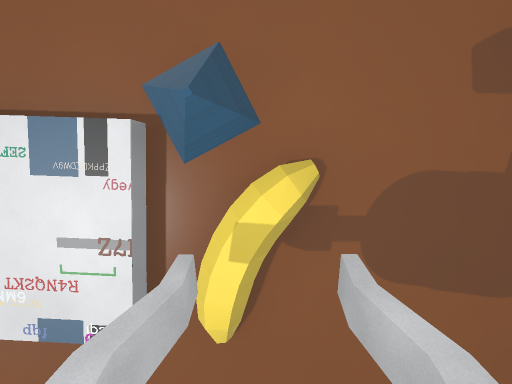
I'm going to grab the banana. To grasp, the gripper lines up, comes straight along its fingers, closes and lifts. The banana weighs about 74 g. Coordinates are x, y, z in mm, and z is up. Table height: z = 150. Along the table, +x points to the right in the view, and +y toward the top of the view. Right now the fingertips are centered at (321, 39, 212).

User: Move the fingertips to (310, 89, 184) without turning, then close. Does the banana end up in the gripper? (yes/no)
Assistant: no

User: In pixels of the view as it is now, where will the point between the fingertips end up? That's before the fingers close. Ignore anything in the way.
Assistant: (246, 165)

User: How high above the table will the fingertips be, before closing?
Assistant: 34 mm

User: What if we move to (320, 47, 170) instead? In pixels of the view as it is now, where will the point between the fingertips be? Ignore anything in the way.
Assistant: (265, 234)
